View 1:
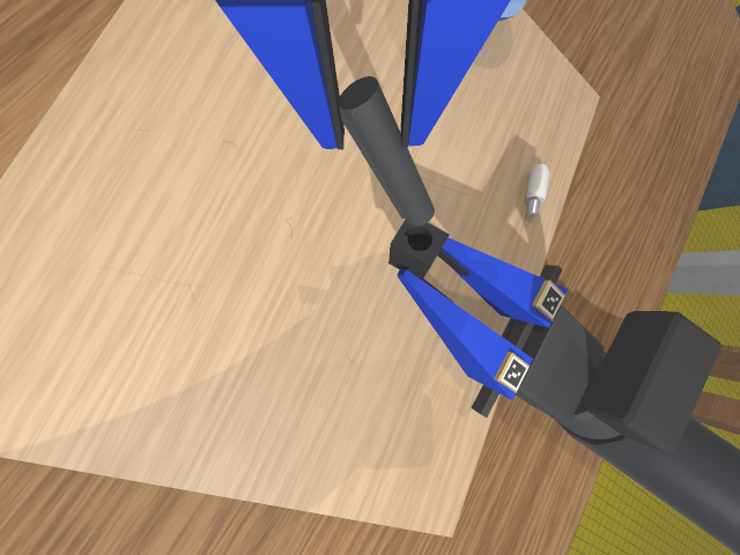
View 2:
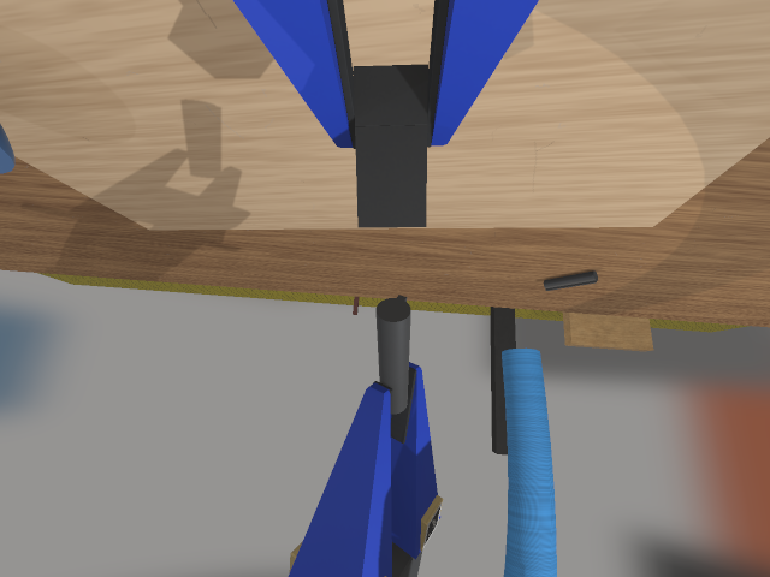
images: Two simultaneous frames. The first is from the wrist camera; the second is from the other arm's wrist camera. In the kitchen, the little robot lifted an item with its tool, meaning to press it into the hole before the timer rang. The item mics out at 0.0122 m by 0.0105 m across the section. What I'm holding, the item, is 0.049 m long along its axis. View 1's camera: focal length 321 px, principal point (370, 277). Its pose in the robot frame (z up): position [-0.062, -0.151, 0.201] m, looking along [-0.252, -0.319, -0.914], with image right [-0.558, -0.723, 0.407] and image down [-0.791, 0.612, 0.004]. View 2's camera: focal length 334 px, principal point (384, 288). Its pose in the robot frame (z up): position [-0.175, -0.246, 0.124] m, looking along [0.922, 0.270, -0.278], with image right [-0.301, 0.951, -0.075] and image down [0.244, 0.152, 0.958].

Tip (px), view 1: (420, 213)
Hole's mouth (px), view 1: (420, 238)
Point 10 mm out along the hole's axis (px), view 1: (422, 231)
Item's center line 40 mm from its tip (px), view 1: (374, 124)
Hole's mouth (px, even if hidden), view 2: (392, 226)
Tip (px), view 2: (393, 309)
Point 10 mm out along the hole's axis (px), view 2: (392, 262)
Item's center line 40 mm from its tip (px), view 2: (393, 387)
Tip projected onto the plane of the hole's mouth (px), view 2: (392, 226)
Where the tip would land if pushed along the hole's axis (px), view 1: (413, 235)
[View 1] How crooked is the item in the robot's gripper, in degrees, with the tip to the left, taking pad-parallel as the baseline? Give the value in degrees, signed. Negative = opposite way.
-23
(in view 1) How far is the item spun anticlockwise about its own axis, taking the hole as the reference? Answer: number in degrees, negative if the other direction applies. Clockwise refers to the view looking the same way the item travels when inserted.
+25
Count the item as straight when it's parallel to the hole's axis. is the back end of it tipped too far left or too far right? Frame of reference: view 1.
left
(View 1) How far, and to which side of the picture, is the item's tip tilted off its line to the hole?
27° to the right
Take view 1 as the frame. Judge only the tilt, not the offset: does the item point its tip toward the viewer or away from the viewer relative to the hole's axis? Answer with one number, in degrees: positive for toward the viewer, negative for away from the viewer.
+7
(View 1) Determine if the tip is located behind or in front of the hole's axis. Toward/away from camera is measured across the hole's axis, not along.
Behind
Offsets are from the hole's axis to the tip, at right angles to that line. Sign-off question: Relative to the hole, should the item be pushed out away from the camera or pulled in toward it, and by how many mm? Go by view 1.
In toward the camera, 1 mm
